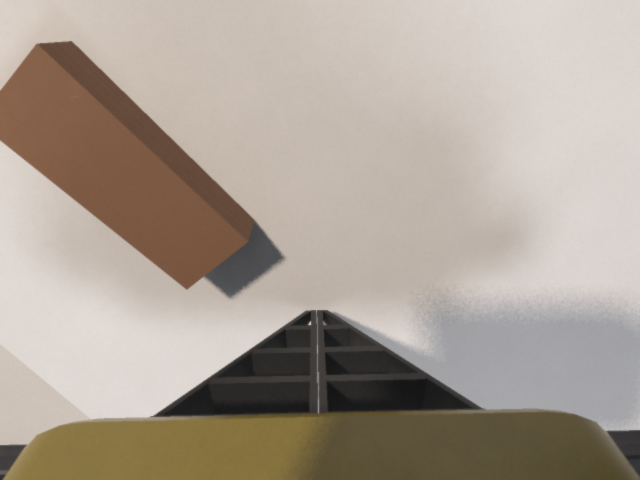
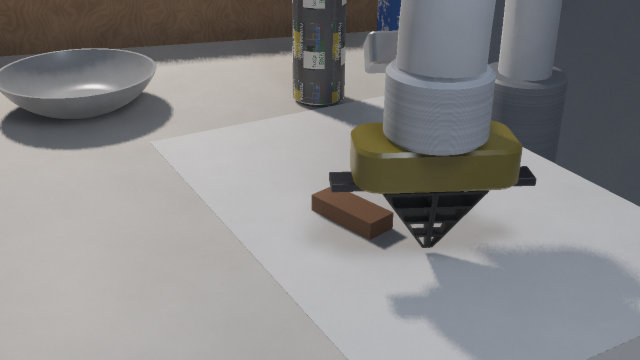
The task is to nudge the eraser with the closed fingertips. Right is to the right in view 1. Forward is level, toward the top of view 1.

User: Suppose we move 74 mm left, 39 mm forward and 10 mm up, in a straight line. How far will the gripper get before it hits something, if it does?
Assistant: About 33 mm
